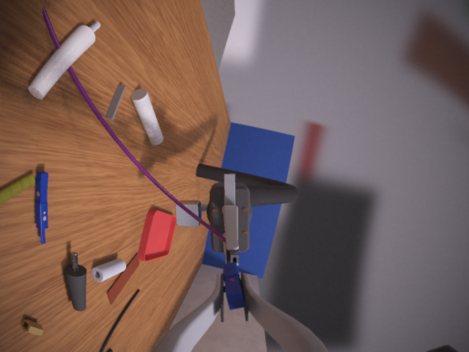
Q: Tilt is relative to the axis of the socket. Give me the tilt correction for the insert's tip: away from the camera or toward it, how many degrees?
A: Toward the camera, 6°
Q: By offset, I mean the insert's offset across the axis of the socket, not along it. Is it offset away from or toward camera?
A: Toward
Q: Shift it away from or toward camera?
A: Away
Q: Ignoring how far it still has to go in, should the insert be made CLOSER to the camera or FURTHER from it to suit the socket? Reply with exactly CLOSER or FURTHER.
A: FURTHER
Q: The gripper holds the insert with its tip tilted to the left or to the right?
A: The tip is tilted to the left.
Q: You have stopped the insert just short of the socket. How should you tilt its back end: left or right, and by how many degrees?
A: Left, 2°
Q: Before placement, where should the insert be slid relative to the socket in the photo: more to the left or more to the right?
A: It should be slid more to the right.
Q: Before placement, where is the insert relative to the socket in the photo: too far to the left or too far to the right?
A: It's too far to the left.
